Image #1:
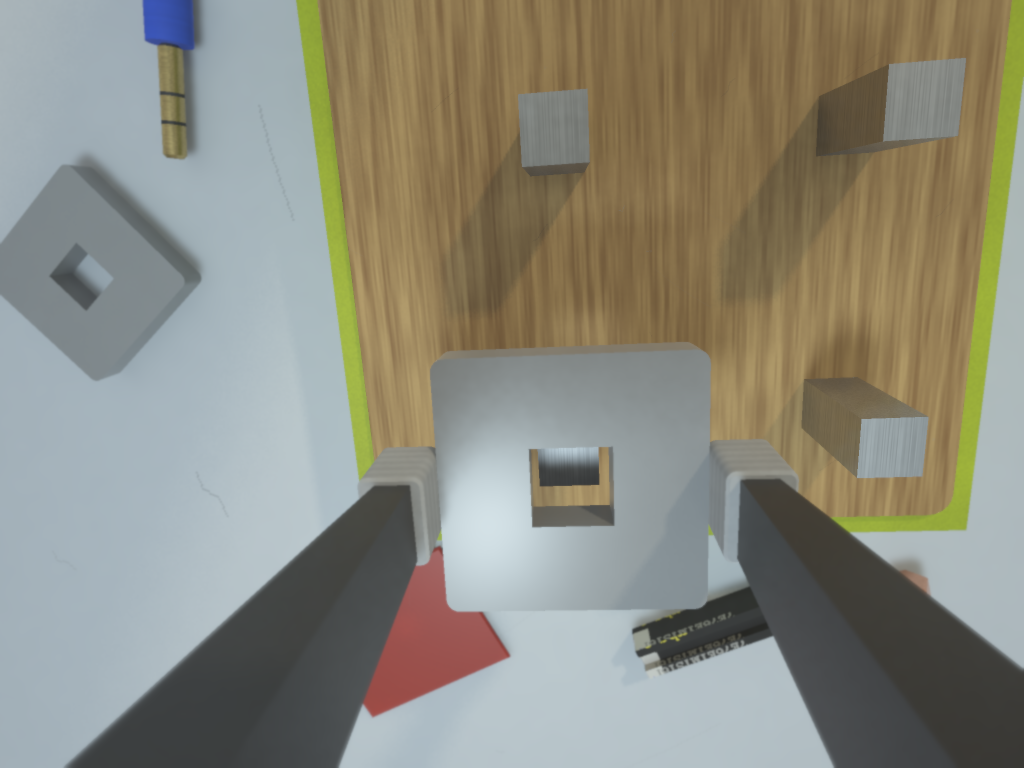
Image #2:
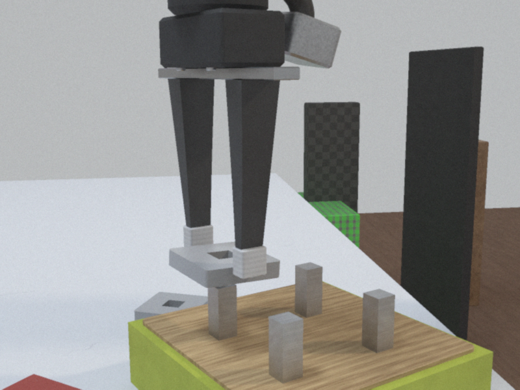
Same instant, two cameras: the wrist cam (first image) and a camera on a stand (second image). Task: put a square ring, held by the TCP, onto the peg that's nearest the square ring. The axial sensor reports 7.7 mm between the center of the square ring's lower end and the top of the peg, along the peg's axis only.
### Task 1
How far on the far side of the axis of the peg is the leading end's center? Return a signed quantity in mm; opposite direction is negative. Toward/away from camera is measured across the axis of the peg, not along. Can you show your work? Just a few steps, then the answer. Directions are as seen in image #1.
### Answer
Image #1: leading end at (570, 469), peg at (568, 457)
Image #2: leading end at (223, 271), peg at (222, 284)
Let g be the gap along the axis, d the offset away from image #1's camera, and s the offset to the right in image #1
s ≈ 0.3 mm
In image #1 it looks 2.2 mm out along the axis: 0.36 g + 0.93 d = 2.2
In image #2 it looks 7.4 mm out along the axis: 0.95 g - 0.15 d - 0.28 s = 7.4
Solving: g = 7.8 mm, d = -0.6 mm
Final answer: -0.6
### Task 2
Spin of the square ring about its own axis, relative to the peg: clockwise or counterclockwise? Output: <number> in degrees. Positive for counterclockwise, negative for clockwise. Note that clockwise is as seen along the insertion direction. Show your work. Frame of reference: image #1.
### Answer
Across its leading end, its midline runs from (447, 472) to (696, 466)
Matched to the peg, that would run from (447, 474) to (696, 464)
So it's rolled about 1° clockwise
Final answer: -1
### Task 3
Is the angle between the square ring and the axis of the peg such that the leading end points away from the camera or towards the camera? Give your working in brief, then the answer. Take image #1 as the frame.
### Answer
If it were straight, the square ring would be seen about 22° from end-on
It's seen about 19° from end-on
Its rear end leans 22 - 19 = 3° towards the camera, so its leading end points away from the camera
Final answer: Away
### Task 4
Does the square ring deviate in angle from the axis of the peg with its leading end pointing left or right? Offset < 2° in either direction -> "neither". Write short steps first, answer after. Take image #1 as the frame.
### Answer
Leading end at (570, 469)
10 mm back along its center line: (572, 488)
If it were straight, that would be at (570, 491)
The difference has a component of 1.2 px right
At about 5.78 px/mm, that's 1.2 / 5.78 = 0.2 mm
Its rear end leans asin(0.2 / 10) = 1° that way, so its leading end points left
Final answer: neither
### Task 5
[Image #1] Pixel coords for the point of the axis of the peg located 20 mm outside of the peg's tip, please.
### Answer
(569, 500)
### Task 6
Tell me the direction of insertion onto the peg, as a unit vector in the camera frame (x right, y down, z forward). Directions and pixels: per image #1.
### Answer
[0.08, -0.26, 0.96]
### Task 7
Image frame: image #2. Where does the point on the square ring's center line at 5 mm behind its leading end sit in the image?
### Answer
(223, 262)
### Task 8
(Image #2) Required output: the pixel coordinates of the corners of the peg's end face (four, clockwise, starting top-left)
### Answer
(207, 283), (225, 279), (236, 285), (218, 289)
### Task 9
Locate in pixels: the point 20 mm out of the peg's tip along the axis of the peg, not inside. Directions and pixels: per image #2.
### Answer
(221, 250)
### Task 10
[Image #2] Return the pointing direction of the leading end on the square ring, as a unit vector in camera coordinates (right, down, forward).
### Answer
[-0.05, 0.98, 0.18]
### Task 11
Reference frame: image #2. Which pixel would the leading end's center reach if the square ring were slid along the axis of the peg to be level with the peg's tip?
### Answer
(223, 284)
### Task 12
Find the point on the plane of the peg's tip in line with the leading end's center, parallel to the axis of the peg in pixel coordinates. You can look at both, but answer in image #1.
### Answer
(569, 454)
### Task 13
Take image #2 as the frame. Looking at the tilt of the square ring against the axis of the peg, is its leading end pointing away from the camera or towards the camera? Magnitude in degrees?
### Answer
1° towards
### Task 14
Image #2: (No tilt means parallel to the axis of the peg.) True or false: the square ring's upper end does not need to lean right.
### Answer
true
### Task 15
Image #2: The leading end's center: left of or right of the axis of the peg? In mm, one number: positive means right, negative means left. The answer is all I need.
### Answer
0.7
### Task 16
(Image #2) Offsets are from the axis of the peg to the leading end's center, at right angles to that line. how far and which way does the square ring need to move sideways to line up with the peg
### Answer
0.7 mm left
